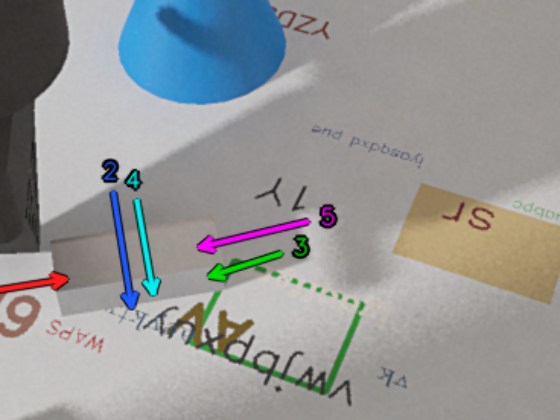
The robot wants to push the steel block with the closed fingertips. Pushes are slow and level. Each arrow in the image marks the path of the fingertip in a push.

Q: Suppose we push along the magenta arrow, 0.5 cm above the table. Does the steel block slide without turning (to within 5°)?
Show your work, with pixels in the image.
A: The push goes from [307, 221] to [200, 247].
In the image, it goes mostly left.
The center of mass is at [137, 265].
The push's line passes through the center of mass.
Pushing left, through the center of mass, slides it with almost no turn.
Answer: Yes.
